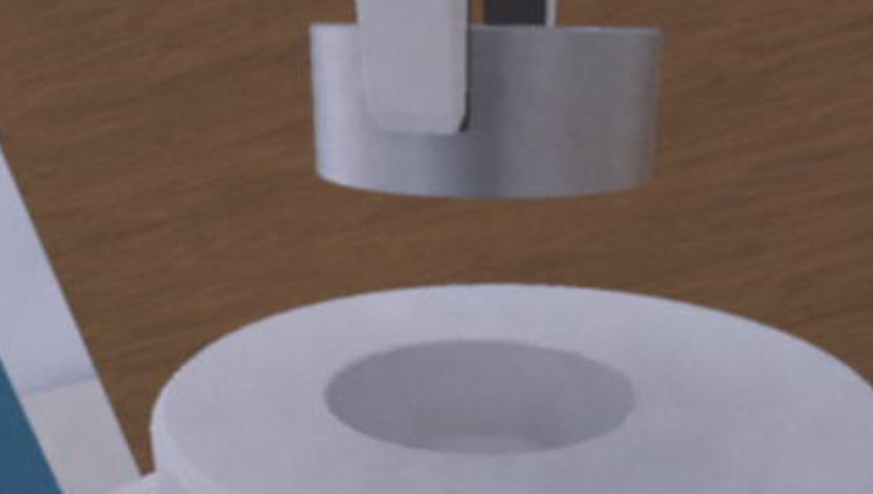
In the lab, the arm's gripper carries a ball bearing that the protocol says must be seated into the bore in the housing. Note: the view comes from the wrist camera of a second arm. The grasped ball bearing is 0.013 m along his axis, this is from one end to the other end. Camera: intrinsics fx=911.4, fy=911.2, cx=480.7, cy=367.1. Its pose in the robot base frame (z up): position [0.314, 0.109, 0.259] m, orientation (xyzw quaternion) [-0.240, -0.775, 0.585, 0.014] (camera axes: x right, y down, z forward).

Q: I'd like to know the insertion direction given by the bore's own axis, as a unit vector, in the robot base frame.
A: [0.24, -0.13, -0.96]

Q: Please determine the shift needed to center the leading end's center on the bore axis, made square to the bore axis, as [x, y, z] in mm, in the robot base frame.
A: [0.0, 0.0, 0.0]
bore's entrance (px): [480, 387]
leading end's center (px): [484, 169]
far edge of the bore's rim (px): [481, 338]
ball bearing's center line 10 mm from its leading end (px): [485, 62]
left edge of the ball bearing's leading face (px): [319, 167]
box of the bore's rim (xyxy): [326, 338, 635, 453]
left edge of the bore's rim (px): [327, 384]
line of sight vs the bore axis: 69 deg
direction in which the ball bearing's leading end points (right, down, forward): [-0.02, 0.94, 0.35]
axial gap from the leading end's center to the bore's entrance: 22.9 mm
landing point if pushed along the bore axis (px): [480, 387]
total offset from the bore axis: 0.0 mm
